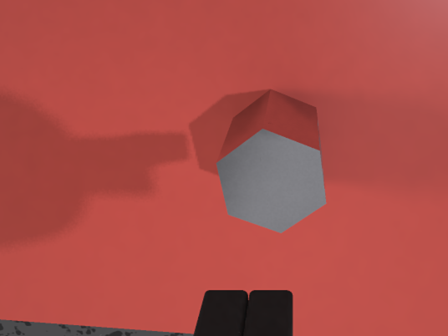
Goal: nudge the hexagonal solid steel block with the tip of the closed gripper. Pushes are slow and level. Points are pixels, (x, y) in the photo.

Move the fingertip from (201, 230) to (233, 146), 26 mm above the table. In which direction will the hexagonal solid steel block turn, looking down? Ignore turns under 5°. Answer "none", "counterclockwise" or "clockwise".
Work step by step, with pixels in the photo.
In the photo, it goes mostly up.
The center of mass is at (275, 156). Projected to the push's height, it's at (274, 164).
The push's line passes left of the center of mass.
Pushing up, left of the center of mass, turns it clockwise.
Answer: clockwise
